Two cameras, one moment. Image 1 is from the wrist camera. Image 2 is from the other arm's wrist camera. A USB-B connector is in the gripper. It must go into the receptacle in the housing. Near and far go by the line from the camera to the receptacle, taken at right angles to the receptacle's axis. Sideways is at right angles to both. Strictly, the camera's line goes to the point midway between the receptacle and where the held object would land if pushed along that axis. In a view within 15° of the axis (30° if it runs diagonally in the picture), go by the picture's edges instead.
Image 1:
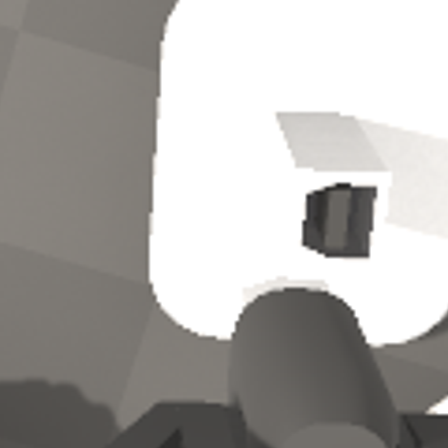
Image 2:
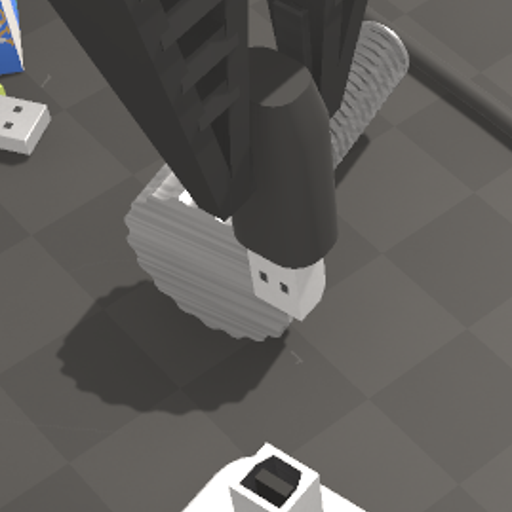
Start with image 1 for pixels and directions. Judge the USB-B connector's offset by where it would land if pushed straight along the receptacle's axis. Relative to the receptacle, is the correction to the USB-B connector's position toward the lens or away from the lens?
Away from the lens
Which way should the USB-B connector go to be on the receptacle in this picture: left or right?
right
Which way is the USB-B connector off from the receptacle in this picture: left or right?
left
